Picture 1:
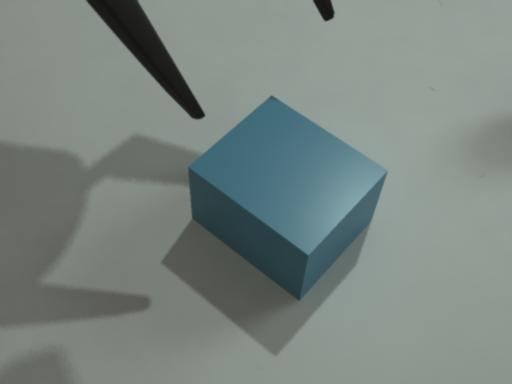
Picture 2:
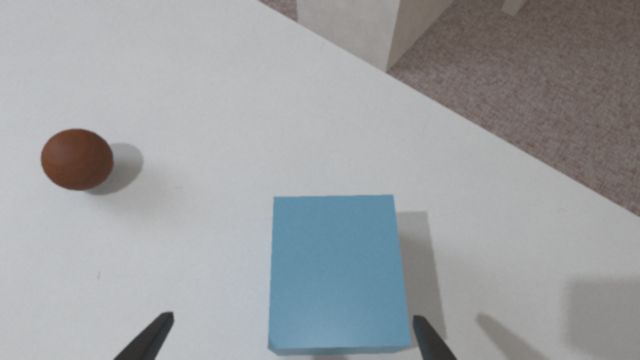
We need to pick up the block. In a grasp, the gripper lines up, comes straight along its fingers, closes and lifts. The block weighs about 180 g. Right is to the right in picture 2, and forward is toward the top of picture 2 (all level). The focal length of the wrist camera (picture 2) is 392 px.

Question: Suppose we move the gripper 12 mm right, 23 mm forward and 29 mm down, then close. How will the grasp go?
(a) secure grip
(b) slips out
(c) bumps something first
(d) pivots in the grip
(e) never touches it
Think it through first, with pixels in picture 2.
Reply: Open fingertips: (231, 273) and (421, 276)
Their height above the table: 51 mm
Way in: clear.
Between the pads: nothing. They close 6 mm to the side of it.
Answer: e

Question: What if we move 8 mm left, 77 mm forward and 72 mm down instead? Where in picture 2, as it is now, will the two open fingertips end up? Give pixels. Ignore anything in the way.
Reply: (221, 204) and (361, 206)

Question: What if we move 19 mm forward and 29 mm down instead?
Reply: (202, 281) and (394, 284)
